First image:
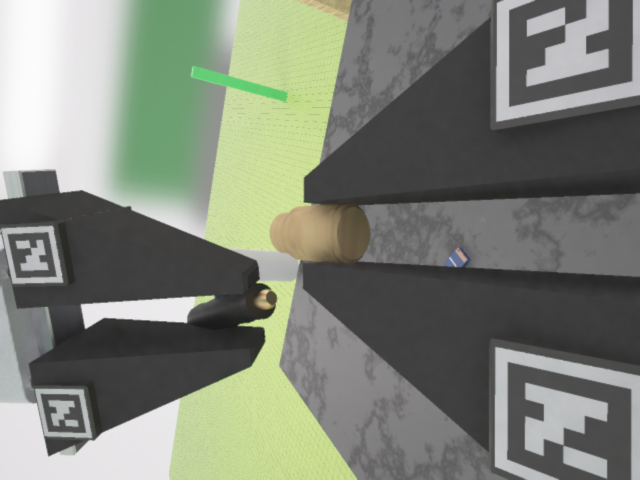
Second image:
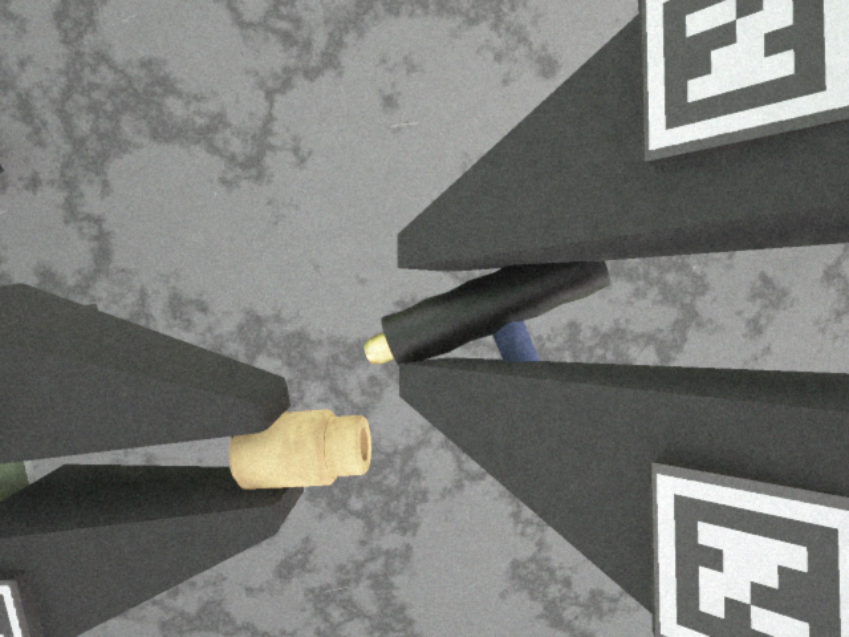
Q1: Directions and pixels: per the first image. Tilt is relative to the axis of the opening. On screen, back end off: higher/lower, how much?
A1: Lower, 17°

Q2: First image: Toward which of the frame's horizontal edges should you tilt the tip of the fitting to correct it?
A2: Toward the bottom edge

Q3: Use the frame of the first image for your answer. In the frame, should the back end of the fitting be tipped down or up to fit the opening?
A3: up

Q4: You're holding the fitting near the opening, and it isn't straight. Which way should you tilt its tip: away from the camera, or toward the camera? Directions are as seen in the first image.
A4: away

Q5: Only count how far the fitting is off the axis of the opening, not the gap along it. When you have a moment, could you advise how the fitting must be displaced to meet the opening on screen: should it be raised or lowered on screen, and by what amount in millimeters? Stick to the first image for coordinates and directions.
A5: Raised, 17.6 mm

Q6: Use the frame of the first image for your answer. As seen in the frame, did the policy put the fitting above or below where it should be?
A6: Below
